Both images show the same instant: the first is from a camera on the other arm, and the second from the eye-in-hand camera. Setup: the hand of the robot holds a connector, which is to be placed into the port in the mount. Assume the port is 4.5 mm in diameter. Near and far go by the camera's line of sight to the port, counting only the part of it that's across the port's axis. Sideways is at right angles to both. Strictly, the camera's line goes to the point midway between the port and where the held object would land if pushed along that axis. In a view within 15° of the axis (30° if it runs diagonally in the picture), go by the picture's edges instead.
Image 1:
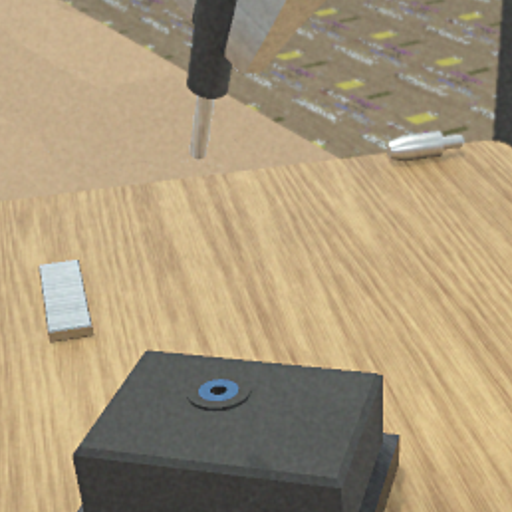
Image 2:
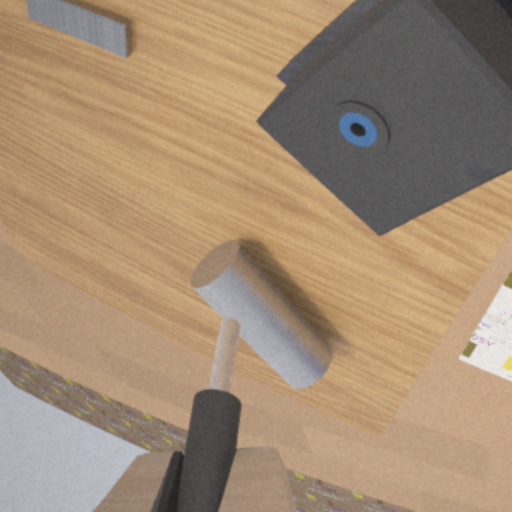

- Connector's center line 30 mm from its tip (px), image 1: (214, 34)
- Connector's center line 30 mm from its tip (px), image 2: (209, 462)
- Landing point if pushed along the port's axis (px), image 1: (220, 388)
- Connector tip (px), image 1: (197, 155)
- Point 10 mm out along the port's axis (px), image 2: (340, 154)
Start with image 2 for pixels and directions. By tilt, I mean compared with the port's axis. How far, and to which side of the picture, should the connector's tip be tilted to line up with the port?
16.0° to the right
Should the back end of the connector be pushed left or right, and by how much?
Left, 16.0°
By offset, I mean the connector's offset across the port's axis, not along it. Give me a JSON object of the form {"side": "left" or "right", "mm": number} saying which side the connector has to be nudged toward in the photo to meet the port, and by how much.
{"side": "right", "mm": 0.6}
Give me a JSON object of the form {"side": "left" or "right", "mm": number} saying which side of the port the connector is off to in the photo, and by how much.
{"side": "left", "mm": 0.6}
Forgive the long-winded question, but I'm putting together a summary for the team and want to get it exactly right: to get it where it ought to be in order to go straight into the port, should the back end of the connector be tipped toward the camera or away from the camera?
Away
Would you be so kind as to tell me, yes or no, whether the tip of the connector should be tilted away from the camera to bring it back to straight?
No
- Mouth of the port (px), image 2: (358, 129)
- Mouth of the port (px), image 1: (218, 390)
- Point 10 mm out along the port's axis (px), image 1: (215, 356)
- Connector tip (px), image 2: (231, 322)
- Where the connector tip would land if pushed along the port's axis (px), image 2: (356, 127)
